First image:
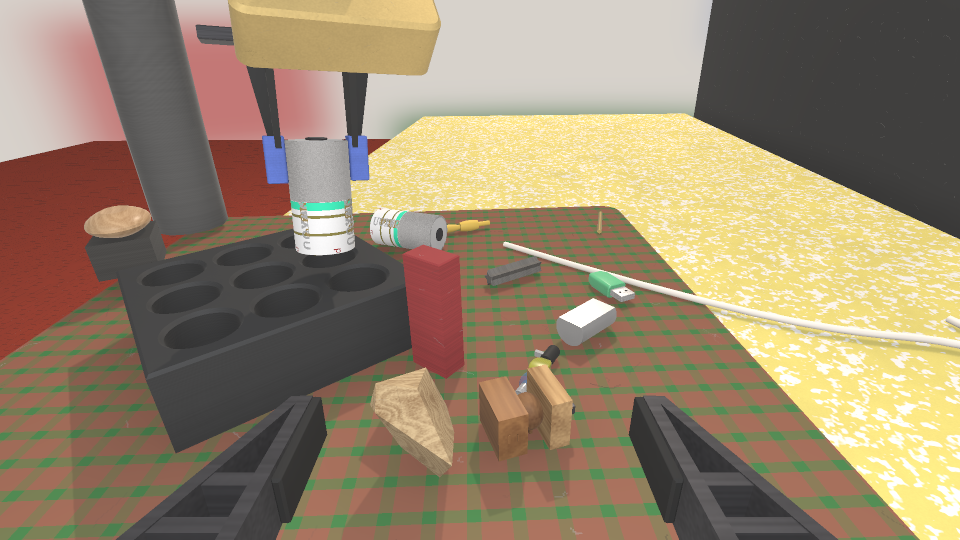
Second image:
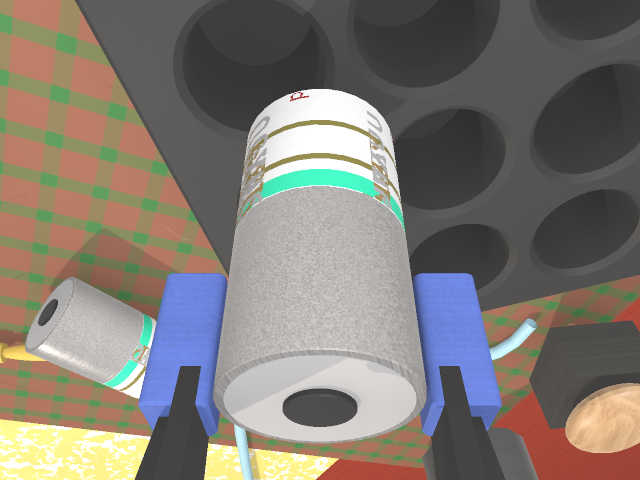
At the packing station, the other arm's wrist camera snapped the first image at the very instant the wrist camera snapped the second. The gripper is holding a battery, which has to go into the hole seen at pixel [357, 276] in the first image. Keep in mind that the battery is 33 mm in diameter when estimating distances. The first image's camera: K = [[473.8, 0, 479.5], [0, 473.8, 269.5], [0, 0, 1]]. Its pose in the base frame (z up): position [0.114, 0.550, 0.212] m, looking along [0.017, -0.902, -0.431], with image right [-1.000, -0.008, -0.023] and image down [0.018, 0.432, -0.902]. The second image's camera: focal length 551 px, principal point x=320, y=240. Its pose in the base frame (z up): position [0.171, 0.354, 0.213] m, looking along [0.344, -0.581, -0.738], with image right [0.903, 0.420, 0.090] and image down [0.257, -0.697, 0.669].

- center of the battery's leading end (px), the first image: x=326, y=248
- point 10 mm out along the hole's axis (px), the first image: x=355, y=261
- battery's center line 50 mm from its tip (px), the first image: x=318, y=160
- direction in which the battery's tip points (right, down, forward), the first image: [-0.01, 0.95, 0.30]
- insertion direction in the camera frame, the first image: [0.02, 0.90, 0.43]
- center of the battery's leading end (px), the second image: x=320, y=150
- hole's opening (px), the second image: x=255, y=74
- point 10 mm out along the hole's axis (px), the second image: x=255, y=94
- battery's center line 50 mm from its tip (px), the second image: x=320, y=342
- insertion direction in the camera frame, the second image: [-0.09, -0.67, 0.74]
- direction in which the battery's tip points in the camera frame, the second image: [0.00, -0.75, 0.66]
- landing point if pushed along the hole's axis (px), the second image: x=313, y=113
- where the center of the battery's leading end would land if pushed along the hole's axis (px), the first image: x=330, y=274

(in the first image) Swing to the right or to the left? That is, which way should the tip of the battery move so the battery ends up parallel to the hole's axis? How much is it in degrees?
right, 4 degrees

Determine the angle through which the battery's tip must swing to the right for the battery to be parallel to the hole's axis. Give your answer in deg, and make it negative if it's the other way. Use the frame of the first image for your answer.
4

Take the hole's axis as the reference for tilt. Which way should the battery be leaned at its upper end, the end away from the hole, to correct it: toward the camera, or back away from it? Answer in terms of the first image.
Toward the camera

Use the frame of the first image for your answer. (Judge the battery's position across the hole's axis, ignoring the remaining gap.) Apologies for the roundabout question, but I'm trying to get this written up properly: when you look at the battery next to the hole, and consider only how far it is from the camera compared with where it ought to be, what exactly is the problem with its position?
It's too far from the camera

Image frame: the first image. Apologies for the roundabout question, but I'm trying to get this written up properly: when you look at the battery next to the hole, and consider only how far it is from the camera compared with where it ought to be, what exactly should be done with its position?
Move it closer to the camera
